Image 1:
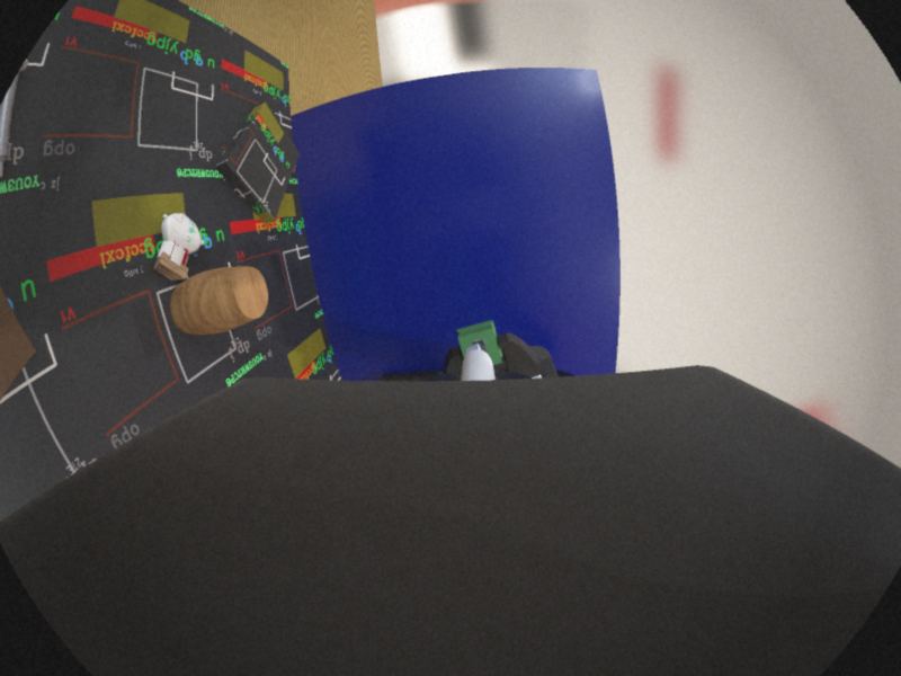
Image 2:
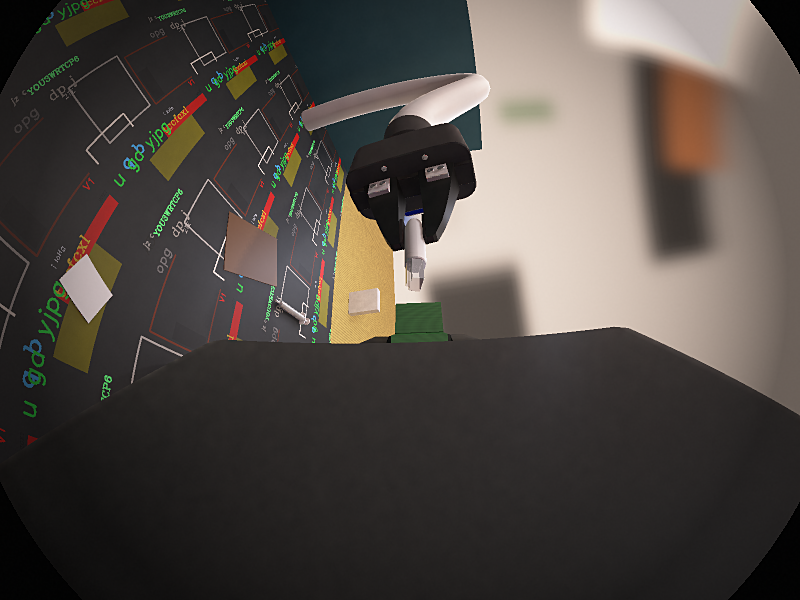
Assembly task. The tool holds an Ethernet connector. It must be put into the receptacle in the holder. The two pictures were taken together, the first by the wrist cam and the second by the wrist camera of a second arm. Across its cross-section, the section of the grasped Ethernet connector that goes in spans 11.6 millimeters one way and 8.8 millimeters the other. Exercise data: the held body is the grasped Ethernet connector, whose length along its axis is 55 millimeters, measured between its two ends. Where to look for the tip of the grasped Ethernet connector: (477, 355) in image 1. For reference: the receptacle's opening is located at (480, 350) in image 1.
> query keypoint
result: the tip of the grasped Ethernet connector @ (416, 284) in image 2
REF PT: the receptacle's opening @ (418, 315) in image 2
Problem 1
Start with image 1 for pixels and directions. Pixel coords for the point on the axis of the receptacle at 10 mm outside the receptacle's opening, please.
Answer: (480, 354)

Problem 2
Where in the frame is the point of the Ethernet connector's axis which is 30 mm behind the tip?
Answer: (478, 374)

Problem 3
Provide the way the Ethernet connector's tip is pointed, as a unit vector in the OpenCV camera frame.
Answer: [0.06, -0.17, 0.98]

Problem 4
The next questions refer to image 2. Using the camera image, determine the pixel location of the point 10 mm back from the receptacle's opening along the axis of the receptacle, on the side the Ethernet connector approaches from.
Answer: (418, 299)

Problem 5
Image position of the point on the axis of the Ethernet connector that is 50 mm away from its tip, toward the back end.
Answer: (414, 228)

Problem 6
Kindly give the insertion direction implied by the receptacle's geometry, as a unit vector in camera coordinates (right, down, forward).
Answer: [0.00, 0.76, -0.65]

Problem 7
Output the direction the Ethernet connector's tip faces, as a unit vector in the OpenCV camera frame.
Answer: [0.00, 0.77, -0.64]

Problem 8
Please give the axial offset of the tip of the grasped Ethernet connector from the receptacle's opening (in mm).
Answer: 23.1 mm

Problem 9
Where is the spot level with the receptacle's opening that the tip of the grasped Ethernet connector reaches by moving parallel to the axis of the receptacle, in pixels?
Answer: (417, 319)

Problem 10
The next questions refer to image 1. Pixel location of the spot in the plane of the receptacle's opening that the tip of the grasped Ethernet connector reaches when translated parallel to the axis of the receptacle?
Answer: (477, 345)

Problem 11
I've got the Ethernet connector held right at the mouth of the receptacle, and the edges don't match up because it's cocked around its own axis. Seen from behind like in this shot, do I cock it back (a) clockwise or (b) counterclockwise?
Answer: a

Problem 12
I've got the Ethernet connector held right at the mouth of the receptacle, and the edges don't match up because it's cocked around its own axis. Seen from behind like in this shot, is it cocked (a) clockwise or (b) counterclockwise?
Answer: b

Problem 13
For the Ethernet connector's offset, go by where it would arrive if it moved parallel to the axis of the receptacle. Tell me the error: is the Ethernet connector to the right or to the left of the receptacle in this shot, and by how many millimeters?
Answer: To the left, 1.7 millimeters

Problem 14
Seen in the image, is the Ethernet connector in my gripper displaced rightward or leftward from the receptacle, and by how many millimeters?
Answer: Leftward, 1.7 mm

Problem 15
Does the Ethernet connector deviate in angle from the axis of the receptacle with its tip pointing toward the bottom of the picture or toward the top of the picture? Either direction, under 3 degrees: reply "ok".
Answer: ok

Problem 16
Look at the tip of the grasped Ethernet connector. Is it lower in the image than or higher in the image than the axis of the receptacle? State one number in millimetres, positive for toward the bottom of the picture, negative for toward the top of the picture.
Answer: -2.9

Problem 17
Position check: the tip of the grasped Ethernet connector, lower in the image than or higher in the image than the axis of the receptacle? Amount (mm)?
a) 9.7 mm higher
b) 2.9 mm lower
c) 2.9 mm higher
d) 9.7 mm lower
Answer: c

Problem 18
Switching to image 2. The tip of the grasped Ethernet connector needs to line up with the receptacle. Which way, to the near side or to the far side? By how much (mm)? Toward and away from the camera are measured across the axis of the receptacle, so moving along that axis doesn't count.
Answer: Near side, 3.3 mm
